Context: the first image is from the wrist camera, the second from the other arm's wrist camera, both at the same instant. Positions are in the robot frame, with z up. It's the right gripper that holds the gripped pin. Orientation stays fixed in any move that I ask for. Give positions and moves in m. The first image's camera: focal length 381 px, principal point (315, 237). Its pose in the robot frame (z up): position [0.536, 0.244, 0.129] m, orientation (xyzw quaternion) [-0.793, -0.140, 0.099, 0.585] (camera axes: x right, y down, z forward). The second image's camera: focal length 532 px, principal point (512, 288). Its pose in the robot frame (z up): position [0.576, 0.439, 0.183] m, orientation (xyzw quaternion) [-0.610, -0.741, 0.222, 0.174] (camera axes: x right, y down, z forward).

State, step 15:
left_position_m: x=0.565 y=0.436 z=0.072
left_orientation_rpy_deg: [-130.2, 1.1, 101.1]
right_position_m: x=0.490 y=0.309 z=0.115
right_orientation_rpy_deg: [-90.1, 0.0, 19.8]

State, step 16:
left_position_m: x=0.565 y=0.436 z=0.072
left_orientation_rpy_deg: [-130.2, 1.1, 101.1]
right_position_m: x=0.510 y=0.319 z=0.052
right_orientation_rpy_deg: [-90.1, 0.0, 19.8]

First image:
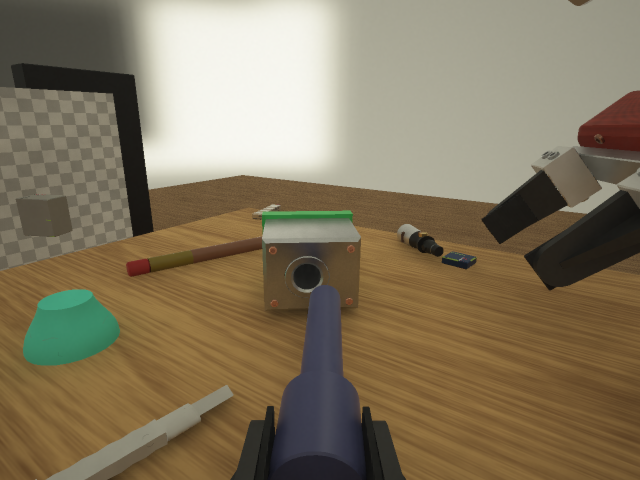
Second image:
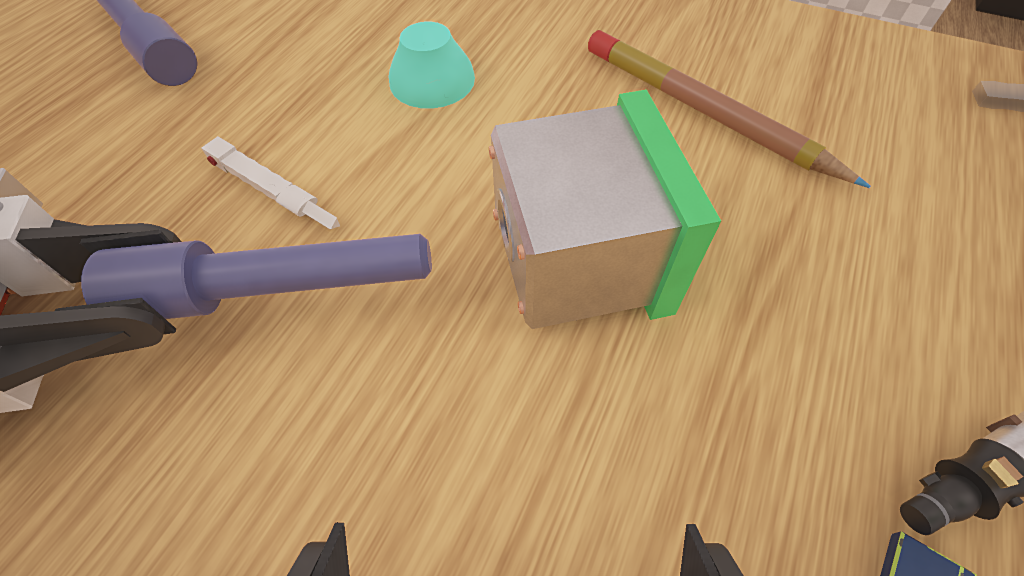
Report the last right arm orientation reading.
[-90.1, 0.0, 19.8]
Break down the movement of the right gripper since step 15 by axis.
x=0.020 y=0.010 z=-0.063
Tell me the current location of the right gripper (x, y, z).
x=0.510 y=0.319 z=0.052
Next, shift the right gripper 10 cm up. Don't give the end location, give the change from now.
x=0.000 y=0.000 z=0.100
